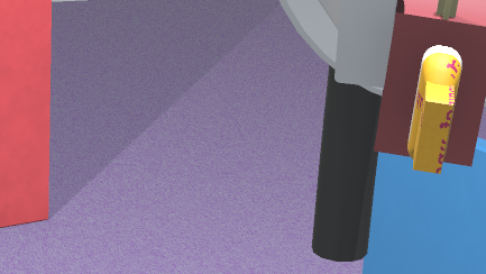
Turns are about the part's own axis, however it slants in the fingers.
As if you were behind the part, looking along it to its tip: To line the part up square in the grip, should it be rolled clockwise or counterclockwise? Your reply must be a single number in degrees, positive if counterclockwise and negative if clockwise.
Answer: -3
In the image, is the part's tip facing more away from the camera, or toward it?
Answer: toward
